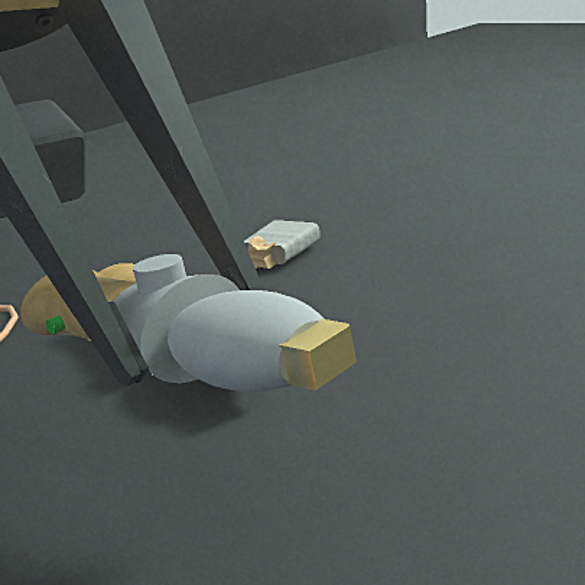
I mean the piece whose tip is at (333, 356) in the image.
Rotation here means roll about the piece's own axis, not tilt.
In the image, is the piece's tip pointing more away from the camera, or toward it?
Toward
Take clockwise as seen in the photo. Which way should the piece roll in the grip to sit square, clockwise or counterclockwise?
Clockwise
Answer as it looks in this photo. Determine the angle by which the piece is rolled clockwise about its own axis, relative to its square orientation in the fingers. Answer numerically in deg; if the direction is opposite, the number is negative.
-5
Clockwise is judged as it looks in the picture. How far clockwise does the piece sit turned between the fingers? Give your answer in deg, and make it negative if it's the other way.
-5
